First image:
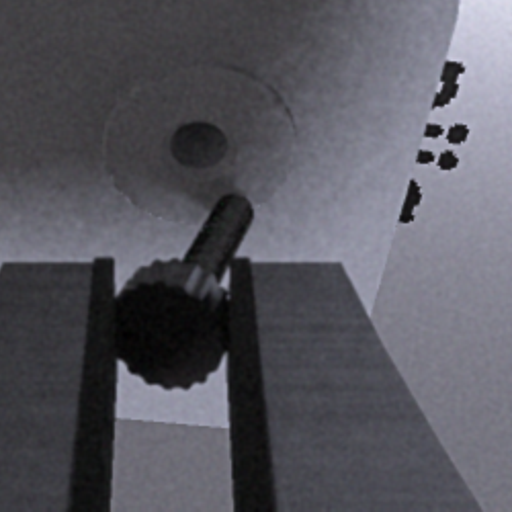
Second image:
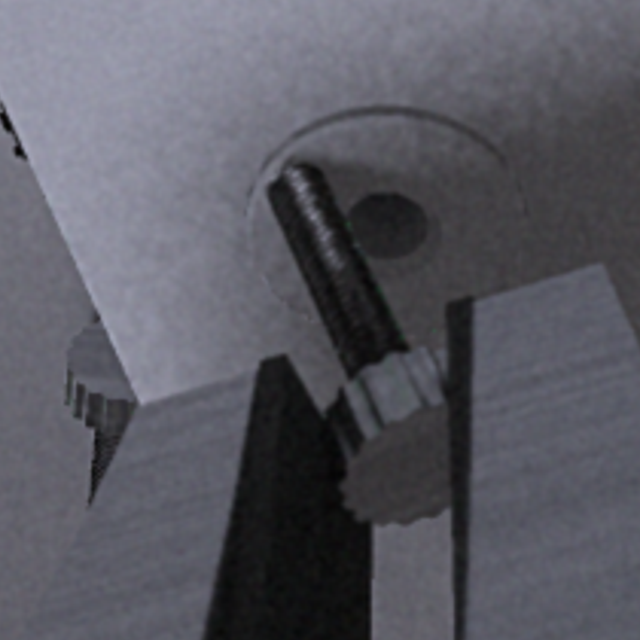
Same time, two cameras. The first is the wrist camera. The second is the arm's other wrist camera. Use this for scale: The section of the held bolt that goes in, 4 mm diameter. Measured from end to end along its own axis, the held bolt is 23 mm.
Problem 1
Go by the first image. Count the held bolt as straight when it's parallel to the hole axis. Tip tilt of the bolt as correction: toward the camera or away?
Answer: As correction, the tip should be tilted 15° toward the camera.
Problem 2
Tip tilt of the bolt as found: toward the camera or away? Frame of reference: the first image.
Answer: As found, the tip is tilted 15° away from the camera.
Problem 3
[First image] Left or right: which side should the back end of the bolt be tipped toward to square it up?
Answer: Right
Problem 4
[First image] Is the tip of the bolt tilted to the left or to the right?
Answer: The tip is tilted to the right.
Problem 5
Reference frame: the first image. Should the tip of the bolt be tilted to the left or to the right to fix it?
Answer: The tip should be tilted to the left.
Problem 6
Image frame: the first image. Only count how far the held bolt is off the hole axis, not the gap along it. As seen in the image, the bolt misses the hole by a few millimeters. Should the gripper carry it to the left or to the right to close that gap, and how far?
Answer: To the left, 3.1 mm
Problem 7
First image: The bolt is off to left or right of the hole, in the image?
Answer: Right
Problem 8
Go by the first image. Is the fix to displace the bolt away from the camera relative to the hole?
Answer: No
